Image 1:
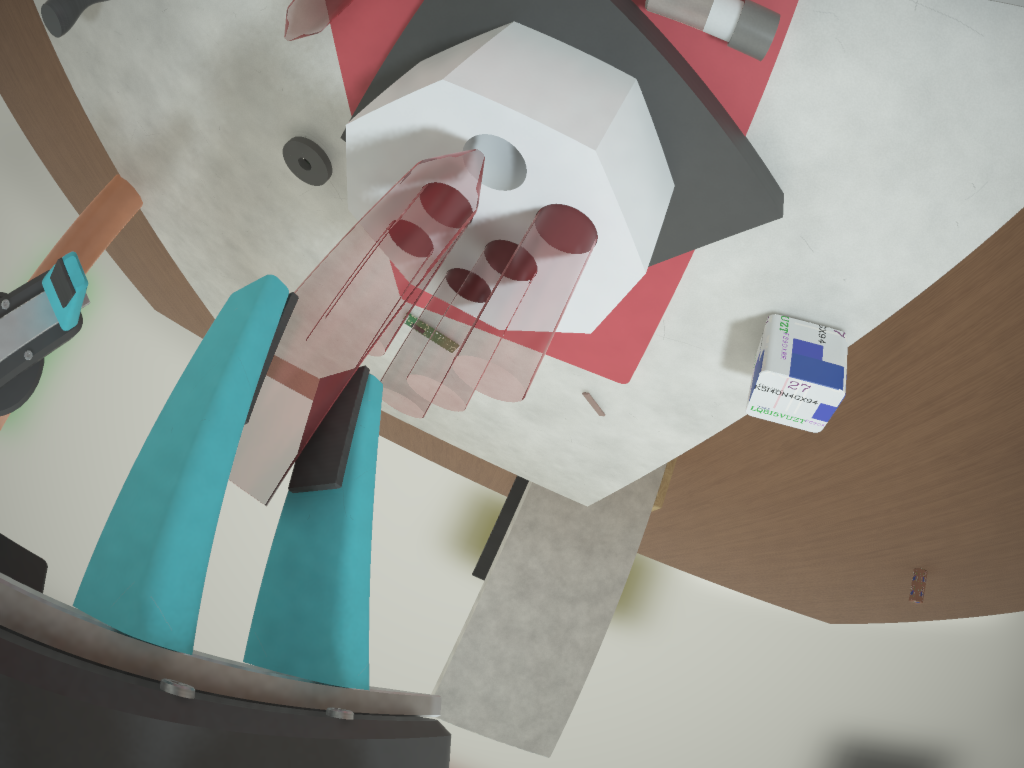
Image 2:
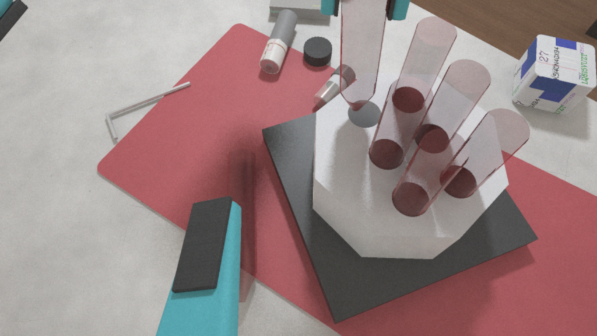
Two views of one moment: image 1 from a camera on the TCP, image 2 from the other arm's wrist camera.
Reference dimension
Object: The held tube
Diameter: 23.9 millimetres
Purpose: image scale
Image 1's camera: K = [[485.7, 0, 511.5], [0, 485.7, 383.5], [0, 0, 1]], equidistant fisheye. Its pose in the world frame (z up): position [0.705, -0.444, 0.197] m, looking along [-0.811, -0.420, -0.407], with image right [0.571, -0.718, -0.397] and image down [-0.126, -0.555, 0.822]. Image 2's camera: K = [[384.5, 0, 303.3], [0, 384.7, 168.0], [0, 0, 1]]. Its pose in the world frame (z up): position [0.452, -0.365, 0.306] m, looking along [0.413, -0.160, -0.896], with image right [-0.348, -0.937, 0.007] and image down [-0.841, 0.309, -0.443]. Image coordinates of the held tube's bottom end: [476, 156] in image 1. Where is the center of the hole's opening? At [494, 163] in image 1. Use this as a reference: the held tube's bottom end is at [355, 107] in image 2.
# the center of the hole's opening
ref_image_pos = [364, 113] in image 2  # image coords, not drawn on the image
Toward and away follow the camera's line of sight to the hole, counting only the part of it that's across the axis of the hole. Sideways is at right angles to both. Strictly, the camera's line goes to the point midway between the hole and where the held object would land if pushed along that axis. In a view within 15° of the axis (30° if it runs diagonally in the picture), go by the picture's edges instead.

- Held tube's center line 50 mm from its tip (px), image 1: [390, 251]
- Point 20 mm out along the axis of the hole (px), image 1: [467, 198]
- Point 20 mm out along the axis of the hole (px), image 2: [368, 96]
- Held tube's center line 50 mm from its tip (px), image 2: [360, 57]
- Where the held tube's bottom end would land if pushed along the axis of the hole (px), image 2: [354, 112]
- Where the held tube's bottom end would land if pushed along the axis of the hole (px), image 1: [485, 146]

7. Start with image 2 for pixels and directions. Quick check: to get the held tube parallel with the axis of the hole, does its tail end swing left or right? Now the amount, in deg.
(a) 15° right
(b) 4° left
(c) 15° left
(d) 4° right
d

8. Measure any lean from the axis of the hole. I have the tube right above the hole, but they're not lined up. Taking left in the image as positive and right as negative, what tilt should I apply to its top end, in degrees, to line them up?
-4°
